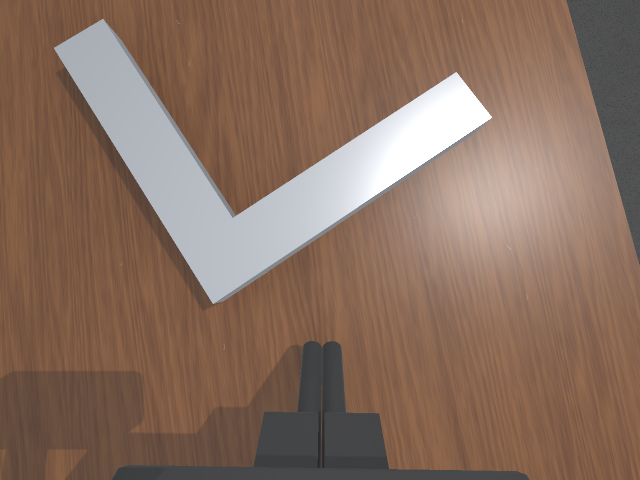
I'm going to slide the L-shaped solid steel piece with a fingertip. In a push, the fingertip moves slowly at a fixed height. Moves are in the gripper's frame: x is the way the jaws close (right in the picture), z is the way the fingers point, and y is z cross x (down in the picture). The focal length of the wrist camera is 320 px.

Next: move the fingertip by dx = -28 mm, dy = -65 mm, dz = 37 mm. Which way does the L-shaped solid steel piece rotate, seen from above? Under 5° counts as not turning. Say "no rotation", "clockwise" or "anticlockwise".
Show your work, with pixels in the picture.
The push goes from (322, 355) to (268, 204).
In the picture, it goes mostly up.
The center of mass is at (254, 165).
The push's line passes through the center of mass.
Pushing up, through the center of mass, slides it with almost no turn.
Answer: no rotation
